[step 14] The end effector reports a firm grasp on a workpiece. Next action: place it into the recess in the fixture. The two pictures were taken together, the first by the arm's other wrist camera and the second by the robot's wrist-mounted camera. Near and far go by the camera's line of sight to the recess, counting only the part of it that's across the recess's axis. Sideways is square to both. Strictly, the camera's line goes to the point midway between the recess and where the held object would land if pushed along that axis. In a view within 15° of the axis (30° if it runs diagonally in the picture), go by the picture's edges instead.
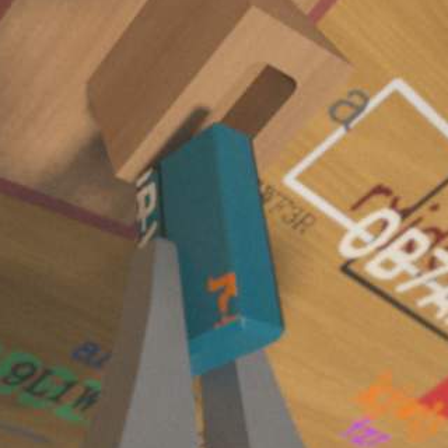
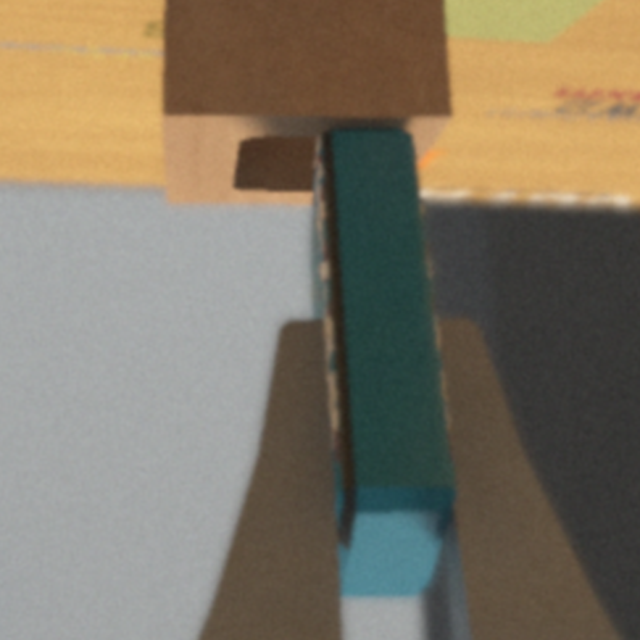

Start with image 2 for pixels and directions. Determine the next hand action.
Tilt the workpiece's tail end 20° away from the camera, pivoting on its tip. Turn it 2° clockwise, as seen from its tail end. Shift the workpiece 4 mm left and 5 mm away from the camera. Then push it straight in.

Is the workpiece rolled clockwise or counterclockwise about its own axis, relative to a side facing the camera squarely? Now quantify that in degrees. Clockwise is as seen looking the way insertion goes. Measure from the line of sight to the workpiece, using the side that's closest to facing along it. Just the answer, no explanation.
6° clockwise

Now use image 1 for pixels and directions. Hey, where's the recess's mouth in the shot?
[235, 122]

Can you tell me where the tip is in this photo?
[191, 155]

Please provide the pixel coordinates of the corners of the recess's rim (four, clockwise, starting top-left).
[256, 56], [302, 83], [217, 181], [170, 161]

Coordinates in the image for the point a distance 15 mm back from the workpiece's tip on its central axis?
[204, 279]

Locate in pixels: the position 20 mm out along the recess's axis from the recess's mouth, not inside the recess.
[310, 246]

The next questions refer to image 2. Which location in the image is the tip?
[358, 185]

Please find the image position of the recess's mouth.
[291, 166]

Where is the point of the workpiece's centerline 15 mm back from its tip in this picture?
[376, 413]

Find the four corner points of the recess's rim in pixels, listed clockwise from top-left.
[239, 135], [362, 136], [334, 192], [231, 191]

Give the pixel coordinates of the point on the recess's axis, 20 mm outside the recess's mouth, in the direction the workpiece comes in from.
[297, 482]

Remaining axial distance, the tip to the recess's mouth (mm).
2 mm

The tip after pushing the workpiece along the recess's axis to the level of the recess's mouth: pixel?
[356, 148]

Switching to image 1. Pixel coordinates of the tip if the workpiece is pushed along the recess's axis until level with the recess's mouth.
[185, 142]
